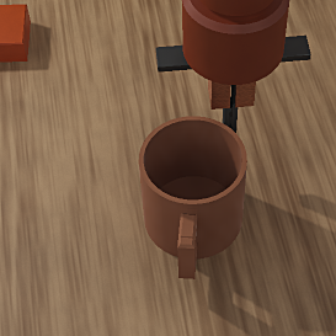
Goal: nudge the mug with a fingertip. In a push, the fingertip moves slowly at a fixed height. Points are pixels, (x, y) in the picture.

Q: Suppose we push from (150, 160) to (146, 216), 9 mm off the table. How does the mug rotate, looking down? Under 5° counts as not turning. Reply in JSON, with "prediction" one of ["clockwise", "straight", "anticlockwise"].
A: {"prediction": "anticlockwise"}
